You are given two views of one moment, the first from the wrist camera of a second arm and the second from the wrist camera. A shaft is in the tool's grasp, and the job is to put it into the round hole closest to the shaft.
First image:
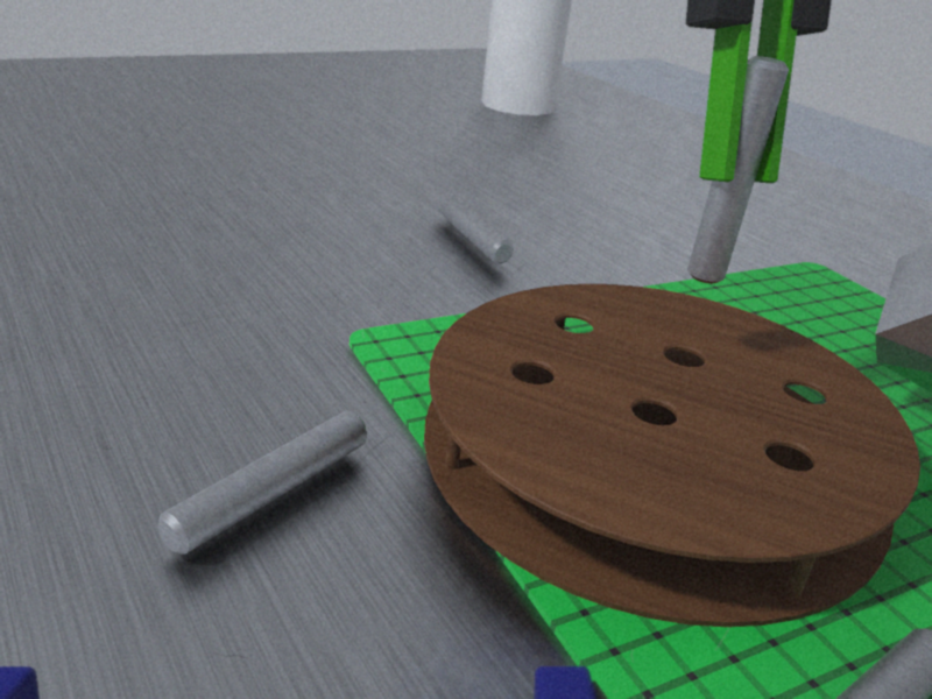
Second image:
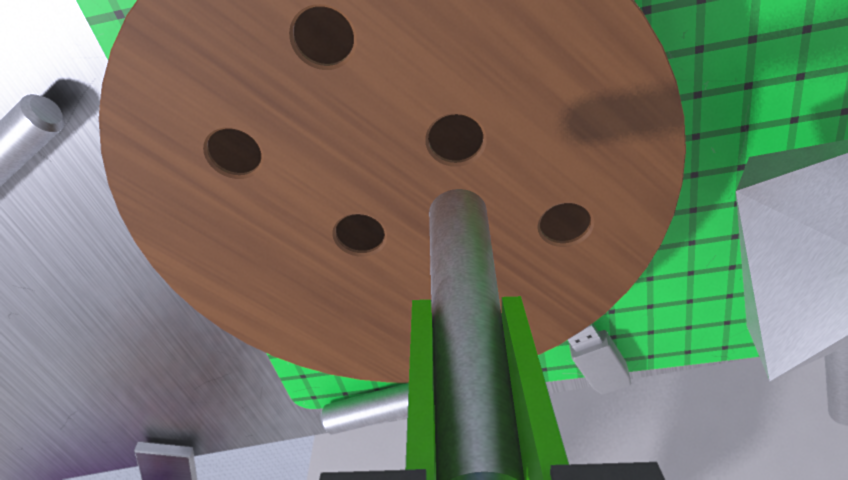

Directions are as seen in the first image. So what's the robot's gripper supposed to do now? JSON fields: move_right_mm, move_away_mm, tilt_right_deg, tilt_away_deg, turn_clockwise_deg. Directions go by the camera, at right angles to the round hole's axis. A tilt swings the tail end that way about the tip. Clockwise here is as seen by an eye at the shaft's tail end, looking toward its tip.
{"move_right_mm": 0.1, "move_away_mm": -0.3, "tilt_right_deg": -2, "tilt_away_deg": -1, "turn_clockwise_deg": 0}

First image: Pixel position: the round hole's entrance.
[685, 355]

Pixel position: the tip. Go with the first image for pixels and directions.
[704, 278]

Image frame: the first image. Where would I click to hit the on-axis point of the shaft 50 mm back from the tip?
[742, 149]

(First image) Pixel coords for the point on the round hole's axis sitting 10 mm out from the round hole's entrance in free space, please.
[690, 333]

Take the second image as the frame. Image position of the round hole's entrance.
[455, 140]

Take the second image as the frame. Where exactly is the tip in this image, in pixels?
[457, 208]

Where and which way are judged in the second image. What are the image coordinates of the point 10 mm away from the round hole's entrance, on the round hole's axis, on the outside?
[456, 158]

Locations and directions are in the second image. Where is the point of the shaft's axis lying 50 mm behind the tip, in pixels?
[470, 359]

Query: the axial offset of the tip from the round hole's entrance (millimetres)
34.2 mm

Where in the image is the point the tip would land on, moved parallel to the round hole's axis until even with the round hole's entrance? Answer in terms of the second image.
[456, 139]

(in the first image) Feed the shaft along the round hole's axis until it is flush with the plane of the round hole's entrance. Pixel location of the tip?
[684, 355]
